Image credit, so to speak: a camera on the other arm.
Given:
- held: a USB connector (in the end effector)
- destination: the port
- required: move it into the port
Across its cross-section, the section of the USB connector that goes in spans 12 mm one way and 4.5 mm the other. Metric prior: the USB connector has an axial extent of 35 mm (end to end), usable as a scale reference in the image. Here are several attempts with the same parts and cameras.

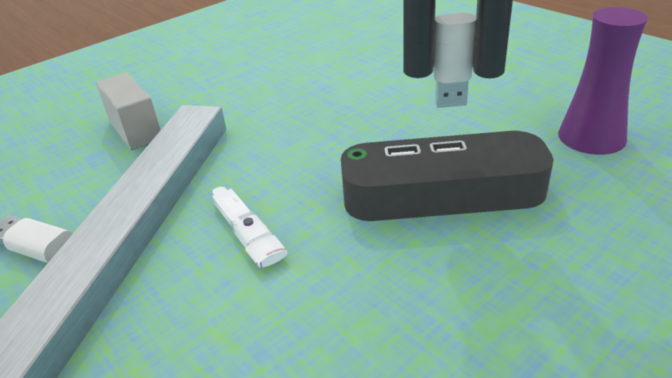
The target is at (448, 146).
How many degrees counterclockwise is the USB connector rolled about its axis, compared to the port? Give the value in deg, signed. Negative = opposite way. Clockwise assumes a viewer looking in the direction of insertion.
0

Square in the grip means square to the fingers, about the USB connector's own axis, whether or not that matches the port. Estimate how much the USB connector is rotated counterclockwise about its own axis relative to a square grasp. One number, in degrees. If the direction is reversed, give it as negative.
11
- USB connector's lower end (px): (450, 104)

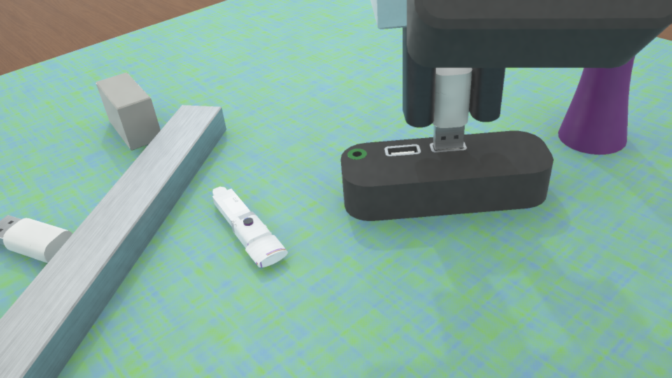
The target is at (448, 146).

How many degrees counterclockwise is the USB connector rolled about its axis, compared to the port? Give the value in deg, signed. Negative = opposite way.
0

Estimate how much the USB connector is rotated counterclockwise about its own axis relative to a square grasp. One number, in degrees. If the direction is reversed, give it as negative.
0
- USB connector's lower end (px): (448, 146)

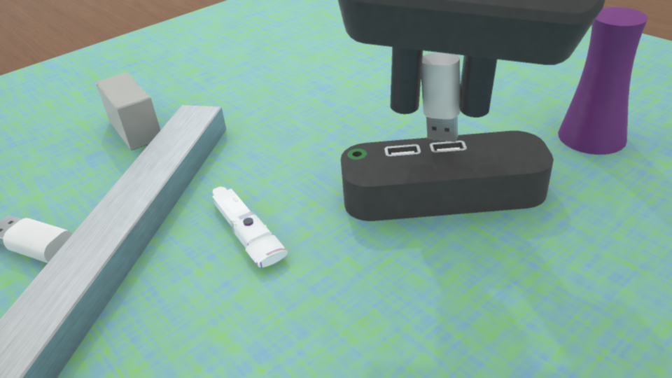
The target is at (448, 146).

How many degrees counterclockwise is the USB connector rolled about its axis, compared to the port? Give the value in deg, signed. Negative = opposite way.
-27

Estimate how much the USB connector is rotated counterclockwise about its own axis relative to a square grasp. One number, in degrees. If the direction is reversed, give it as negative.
-17
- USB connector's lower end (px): (442, 138)

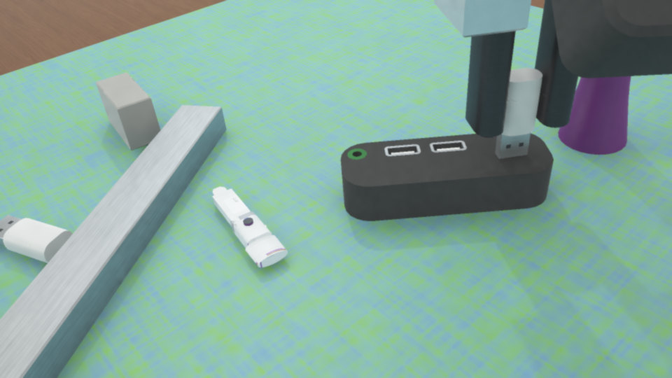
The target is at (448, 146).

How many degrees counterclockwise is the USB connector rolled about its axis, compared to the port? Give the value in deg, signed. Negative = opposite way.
6

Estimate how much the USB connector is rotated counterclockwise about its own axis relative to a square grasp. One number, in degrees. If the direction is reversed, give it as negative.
0
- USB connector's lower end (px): (511, 154)

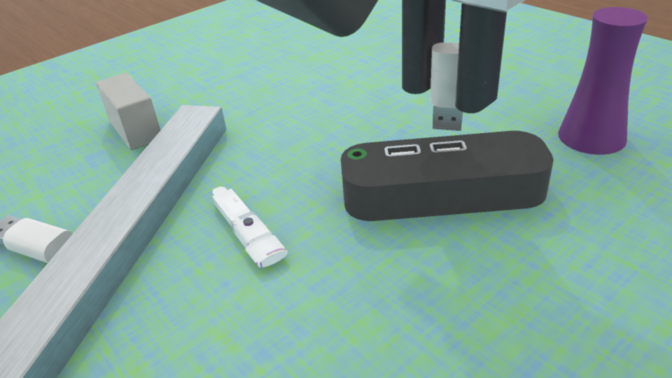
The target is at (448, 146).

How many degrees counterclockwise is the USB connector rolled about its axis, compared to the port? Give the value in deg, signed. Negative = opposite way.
-17

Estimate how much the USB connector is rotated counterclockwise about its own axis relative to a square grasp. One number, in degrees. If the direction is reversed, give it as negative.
29
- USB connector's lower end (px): (447, 127)
